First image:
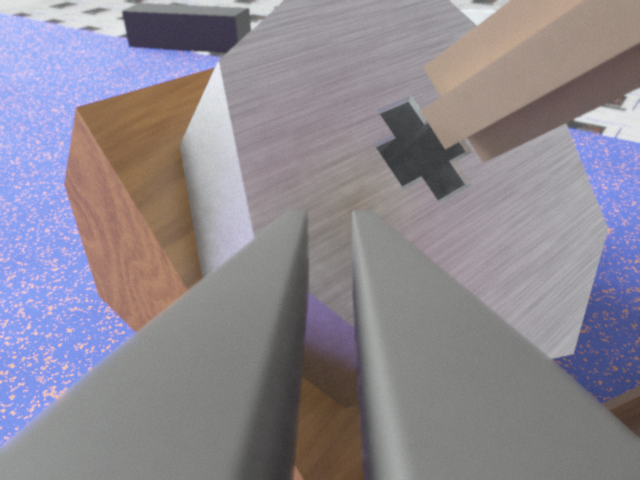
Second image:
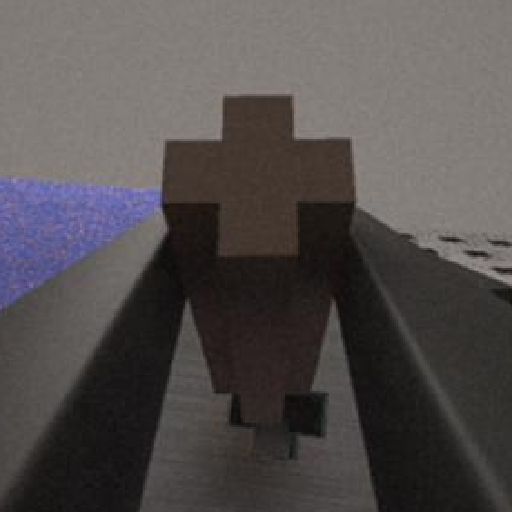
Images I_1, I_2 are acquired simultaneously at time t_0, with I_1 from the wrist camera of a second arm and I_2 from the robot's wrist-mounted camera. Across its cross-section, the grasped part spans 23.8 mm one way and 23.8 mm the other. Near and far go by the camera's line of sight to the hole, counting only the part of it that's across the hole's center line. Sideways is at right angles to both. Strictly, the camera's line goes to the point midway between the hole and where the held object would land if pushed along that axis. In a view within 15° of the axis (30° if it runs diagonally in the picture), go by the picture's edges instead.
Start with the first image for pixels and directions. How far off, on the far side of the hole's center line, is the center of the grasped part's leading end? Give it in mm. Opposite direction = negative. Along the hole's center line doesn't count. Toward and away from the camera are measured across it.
-5.1

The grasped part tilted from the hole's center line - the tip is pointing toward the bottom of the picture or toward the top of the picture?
up

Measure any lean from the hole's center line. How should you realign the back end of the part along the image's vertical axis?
Tilt it up

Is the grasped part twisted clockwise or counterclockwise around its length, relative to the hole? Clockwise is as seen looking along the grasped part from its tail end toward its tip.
counterclockwise

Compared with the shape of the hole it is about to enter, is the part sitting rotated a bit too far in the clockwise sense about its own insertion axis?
No
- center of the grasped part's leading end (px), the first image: (465, 106)
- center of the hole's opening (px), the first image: (425, 147)
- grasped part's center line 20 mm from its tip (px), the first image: (539, 61)
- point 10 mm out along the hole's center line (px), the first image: (449, 126)
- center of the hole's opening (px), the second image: (277, 408)
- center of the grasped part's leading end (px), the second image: (262, 376)
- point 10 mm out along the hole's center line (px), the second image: (279, 394)
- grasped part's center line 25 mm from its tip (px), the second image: (261, 344)
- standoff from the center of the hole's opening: 20.6 mm
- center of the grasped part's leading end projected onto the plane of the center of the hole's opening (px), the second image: (258, 406)
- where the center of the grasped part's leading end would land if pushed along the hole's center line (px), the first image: (411, 154)

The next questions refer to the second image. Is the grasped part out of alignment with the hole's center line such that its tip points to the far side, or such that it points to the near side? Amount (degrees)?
8.5° to the far side

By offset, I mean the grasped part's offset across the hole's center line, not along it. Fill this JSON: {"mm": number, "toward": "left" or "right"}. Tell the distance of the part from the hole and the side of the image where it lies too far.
{"mm": 5.2, "toward": "left"}

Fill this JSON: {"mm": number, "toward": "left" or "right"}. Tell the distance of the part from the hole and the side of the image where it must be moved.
{"mm": 5.2, "toward": "right"}
